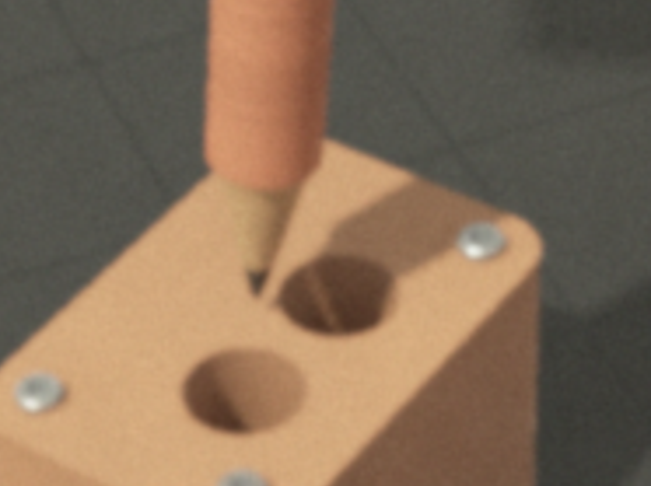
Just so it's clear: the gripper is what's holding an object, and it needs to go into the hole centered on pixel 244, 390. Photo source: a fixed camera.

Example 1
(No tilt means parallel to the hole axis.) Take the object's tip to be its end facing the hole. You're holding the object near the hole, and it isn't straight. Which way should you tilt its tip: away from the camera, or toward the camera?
away
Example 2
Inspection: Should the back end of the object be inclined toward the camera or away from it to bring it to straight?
The back end should be inclined 2° toward the camera.
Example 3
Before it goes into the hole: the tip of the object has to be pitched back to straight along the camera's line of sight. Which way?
Away from the lens
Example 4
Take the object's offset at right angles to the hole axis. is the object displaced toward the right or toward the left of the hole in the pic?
toward the right
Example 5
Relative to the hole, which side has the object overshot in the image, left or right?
Right
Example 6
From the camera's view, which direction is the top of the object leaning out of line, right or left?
Right
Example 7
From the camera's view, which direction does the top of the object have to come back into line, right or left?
Left
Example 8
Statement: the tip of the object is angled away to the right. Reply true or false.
false
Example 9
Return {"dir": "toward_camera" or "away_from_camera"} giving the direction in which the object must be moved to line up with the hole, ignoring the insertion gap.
{"dir": "toward_camera"}
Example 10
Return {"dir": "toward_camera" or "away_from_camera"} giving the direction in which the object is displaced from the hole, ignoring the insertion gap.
{"dir": "away_from_camera"}
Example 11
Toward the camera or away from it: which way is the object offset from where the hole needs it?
Away
